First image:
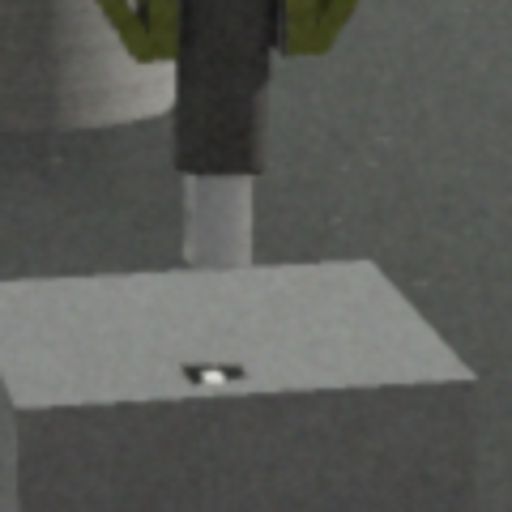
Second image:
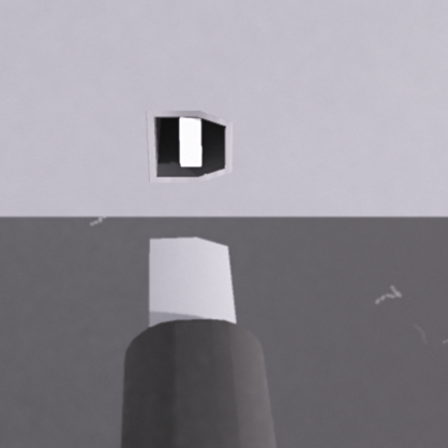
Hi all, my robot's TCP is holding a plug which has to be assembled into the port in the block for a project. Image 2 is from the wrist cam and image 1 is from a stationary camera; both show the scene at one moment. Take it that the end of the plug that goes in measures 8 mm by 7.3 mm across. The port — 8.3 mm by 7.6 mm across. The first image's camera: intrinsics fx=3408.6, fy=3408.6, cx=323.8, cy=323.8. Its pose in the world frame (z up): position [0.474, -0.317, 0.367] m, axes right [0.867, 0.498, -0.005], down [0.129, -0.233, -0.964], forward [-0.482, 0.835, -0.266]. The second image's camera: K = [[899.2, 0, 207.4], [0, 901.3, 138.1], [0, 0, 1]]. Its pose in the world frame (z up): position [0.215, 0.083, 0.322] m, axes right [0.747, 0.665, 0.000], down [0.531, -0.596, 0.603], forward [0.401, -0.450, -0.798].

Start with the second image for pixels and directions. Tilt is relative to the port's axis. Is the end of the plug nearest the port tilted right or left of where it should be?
left
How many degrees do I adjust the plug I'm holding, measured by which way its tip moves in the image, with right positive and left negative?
3°
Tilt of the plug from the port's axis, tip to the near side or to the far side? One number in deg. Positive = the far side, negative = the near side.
5
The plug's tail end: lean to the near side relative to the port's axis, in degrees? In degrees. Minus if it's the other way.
5
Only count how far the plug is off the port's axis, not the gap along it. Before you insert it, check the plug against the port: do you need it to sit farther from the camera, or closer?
Closer
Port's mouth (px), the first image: (214, 373)
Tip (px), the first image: (218, 265)
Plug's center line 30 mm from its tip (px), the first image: (223, 26)
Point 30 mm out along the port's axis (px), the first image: (211, 143)
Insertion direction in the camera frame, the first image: [0.01, 0.96, 0.27]
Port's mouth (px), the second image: (190, 147)
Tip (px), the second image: (189, 269)
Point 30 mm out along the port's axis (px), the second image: (184, 374)
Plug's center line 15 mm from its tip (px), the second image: (195, 388)
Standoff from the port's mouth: 15.0 mm
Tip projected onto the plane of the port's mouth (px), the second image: (191, 170)
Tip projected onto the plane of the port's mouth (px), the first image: (219, 379)
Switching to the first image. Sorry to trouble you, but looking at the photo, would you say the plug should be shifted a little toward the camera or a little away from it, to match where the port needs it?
away
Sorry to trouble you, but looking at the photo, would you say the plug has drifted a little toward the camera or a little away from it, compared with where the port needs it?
toward
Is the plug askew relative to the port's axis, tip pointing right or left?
Left
